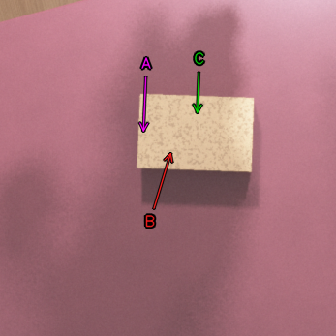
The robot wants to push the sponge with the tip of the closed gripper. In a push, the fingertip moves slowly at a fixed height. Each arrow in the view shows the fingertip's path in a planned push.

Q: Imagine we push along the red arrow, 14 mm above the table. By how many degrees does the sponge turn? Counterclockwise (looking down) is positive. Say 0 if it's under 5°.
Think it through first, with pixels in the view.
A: The push goes from (153, 208) to (170, 153).
In the view, it goes mostly up.
The center of mass is at (196, 133).
The push's line passes left of the center of mass.
Pushing up, left of the center of mass, turns it clockwise.
Answer: -18
